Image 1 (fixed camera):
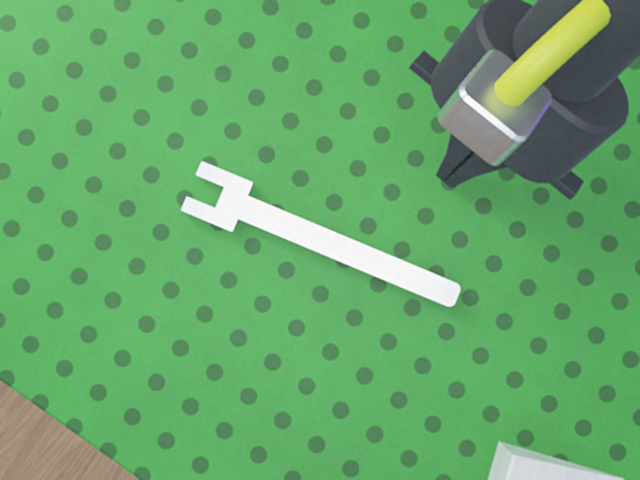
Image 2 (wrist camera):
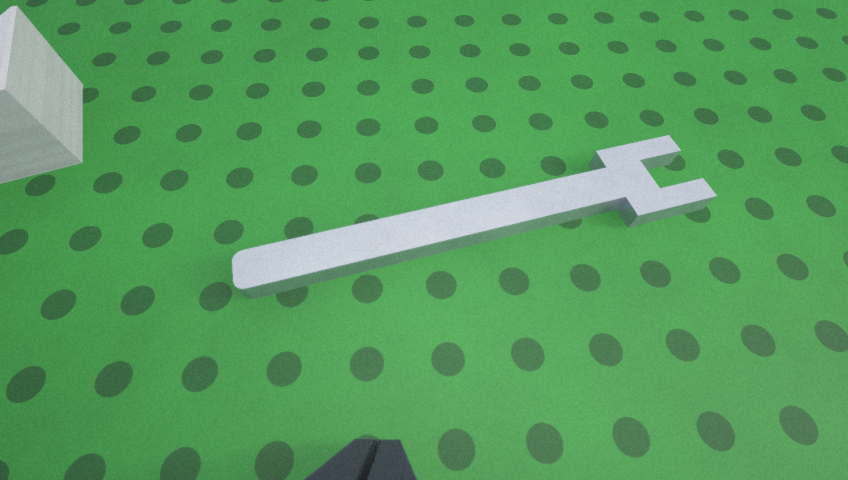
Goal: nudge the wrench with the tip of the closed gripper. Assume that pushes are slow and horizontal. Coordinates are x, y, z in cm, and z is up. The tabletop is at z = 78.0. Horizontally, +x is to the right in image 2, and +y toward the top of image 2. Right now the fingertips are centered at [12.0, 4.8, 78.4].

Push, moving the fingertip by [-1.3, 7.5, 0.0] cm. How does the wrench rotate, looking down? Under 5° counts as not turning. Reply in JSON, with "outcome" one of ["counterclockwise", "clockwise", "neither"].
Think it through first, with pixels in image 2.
The push goes from [377, 454] to [351, 214].
In image 2, it goes mostly up.
The center of mass is at [502, 214].
The push's line passes left of the center of mass.
Pushing up, left of the center of mass, turns it clockwise.
Answer: {"outcome": "clockwise"}
